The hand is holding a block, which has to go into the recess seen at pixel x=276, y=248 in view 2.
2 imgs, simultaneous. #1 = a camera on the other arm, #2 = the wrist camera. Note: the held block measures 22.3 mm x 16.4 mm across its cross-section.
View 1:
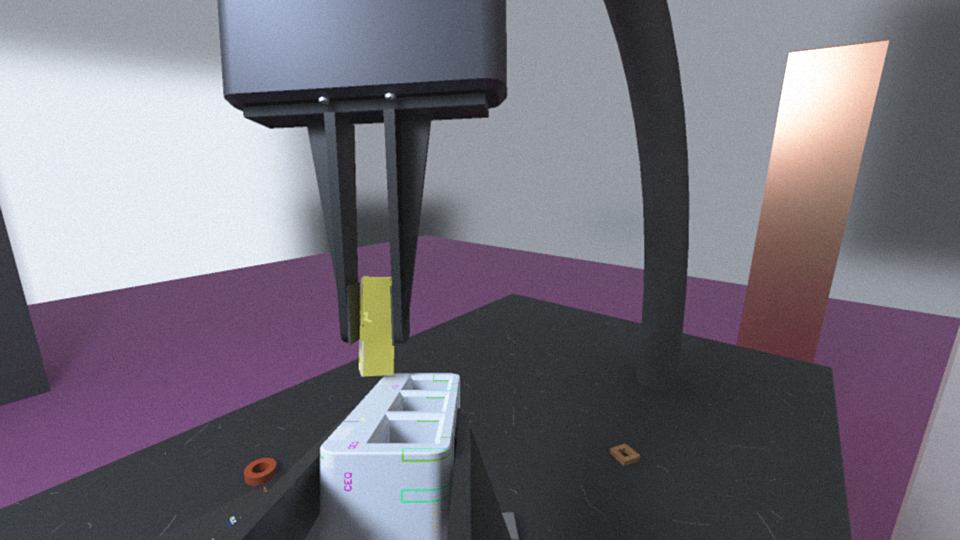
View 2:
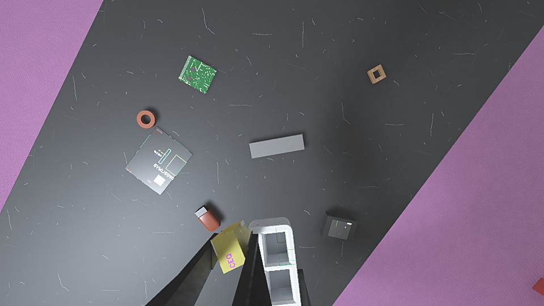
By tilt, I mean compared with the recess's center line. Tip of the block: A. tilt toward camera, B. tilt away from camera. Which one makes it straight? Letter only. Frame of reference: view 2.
A
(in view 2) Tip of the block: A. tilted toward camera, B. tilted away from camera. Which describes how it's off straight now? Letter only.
B
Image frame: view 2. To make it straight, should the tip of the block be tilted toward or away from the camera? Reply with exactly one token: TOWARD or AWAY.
TOWARD
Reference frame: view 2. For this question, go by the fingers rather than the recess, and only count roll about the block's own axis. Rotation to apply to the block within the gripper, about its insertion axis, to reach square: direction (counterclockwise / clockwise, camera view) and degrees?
clockwise, 25°
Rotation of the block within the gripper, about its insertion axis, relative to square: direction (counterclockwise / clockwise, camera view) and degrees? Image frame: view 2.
counterclockwise, 25°
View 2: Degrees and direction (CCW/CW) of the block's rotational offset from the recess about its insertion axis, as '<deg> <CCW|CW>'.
19 CCW
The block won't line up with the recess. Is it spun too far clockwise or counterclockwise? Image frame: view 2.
It's spun 19° too far counterclockwise.
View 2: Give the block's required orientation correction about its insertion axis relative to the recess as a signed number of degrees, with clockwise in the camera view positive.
19°
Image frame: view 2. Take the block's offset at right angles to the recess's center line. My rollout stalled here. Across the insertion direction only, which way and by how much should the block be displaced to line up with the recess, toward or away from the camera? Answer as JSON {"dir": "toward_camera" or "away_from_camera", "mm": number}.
{"dir": "away_from_camera", "mm": 4.4}
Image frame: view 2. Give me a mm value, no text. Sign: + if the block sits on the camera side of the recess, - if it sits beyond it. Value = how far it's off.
4.4
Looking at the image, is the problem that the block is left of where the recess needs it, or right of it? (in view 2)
It's left of it.
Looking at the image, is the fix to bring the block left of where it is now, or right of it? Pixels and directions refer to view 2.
The fix is to bring it right.
